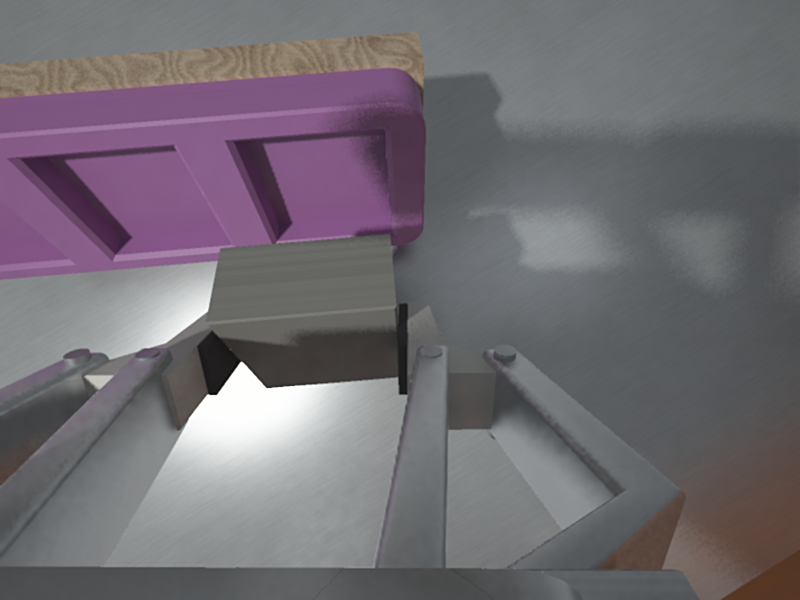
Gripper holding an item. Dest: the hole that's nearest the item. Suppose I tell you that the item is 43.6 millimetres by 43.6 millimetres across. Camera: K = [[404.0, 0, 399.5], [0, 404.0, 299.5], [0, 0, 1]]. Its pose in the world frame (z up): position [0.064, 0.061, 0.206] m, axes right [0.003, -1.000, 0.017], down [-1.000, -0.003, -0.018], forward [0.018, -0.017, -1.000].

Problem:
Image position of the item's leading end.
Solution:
(322, 287)
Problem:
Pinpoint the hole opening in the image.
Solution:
(323, 196)
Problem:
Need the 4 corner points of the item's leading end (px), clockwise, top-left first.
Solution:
(223, 247), (388, 234), (394, 315), (272, 326)
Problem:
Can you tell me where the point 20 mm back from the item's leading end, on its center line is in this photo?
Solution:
(320, 346)
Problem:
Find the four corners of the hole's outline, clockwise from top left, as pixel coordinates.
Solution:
(232, 144), (384, 132), (392, 234), (276, 244)
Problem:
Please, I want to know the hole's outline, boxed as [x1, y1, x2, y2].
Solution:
[232, 132, 392, 244]
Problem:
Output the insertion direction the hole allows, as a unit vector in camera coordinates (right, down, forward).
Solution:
[-0.09, -0.84, 0.54]
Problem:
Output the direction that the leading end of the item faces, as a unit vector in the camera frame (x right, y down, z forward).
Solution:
[-0.08, -0.84, 0.53]
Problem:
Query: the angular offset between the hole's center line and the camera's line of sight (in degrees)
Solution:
42.9°
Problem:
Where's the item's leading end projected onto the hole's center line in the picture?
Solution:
(321, 285)
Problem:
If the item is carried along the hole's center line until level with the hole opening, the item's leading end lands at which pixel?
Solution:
(324, 197)
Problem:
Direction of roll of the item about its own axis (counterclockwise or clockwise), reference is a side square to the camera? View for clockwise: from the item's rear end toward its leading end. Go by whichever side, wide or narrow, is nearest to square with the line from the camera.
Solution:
Counterclockwise
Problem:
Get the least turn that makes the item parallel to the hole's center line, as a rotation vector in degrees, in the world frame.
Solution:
[0, 0, 0]
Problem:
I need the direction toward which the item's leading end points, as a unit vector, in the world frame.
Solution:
[0.85, 0.07, -0.52]
